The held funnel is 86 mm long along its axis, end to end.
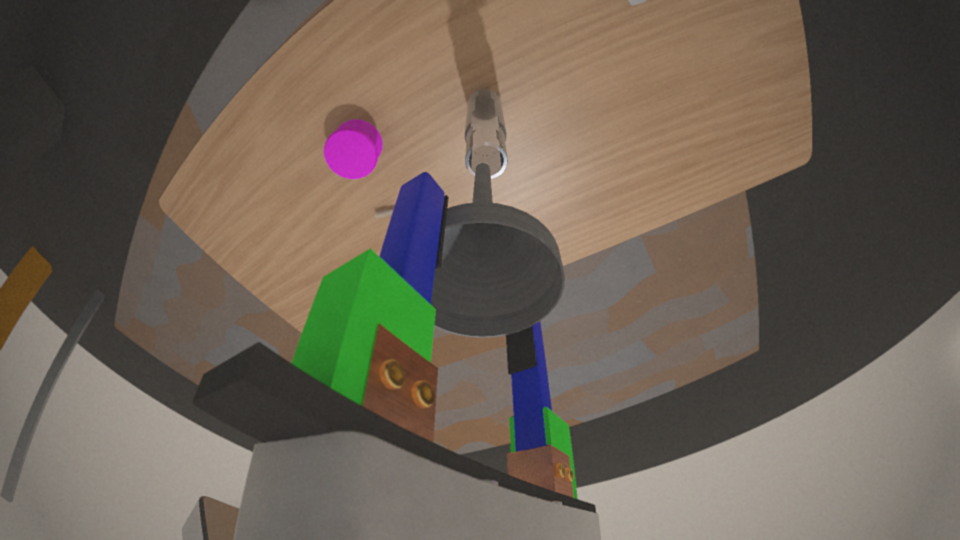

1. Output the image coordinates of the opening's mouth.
(486, 161)

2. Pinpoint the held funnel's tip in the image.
(482, 169)

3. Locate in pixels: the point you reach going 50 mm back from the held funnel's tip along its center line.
(482, 225)

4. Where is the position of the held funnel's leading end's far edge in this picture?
(482, 175)

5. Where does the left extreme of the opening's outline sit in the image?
(468, 161)

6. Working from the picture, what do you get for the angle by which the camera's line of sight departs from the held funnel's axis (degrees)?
28°

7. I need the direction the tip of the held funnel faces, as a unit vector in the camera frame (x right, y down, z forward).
[0.01, -0.69, 0.73]

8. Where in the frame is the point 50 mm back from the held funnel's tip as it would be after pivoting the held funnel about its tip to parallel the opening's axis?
(483, 226)

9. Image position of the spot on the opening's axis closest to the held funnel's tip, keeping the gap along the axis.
(486, 163)

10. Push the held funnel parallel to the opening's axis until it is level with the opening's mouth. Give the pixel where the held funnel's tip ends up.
(482, 167)

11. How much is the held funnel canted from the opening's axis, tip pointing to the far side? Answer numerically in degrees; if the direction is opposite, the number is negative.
0

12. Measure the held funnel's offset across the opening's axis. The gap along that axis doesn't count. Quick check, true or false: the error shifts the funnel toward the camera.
False

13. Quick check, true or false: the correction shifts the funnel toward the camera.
True
